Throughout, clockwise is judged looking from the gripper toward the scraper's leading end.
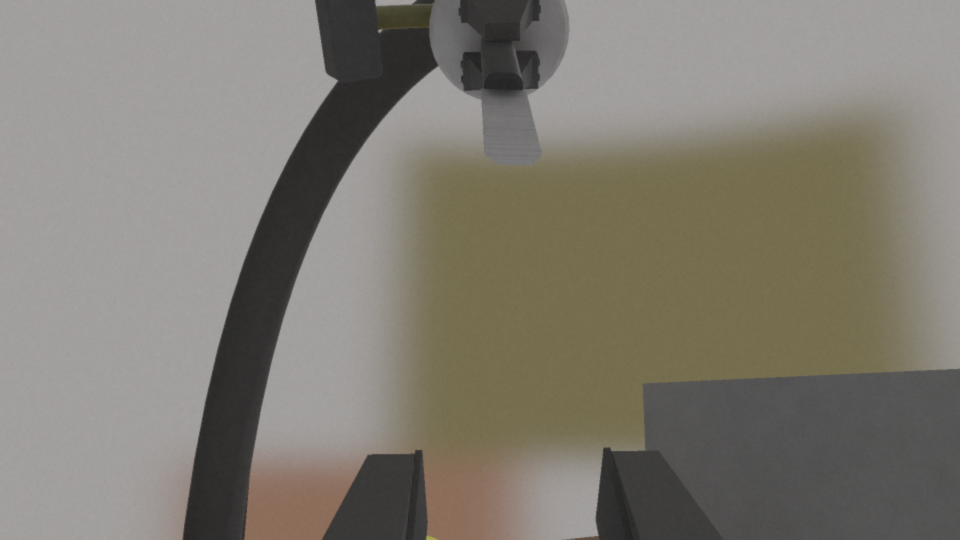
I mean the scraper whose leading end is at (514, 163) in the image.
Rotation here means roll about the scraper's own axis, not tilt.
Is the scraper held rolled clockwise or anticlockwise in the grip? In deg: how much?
Anticlockwise, 4 degrees
